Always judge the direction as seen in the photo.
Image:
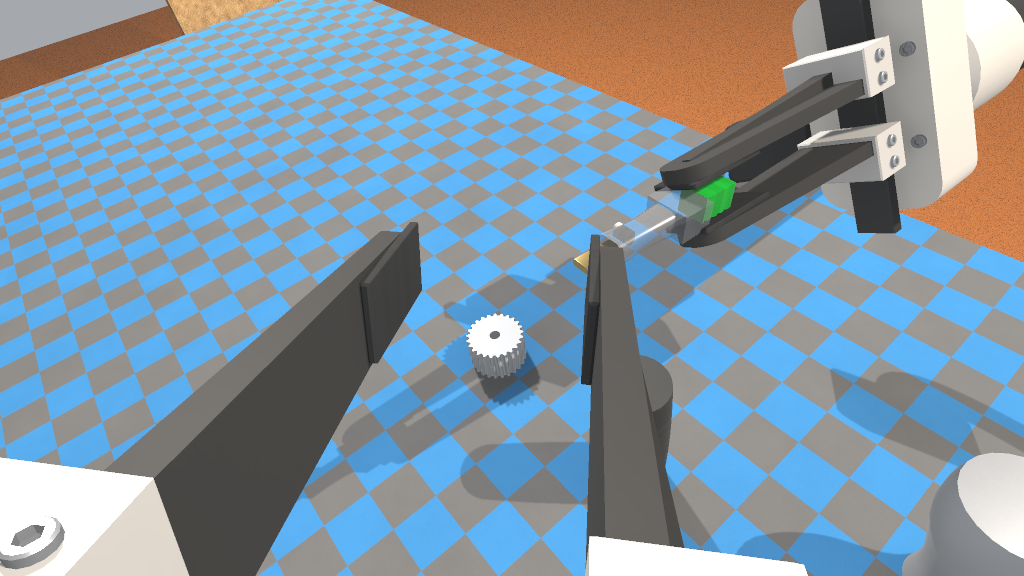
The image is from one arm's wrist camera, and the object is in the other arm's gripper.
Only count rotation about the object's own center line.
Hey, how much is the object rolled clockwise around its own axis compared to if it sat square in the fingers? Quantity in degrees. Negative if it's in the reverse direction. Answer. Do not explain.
29
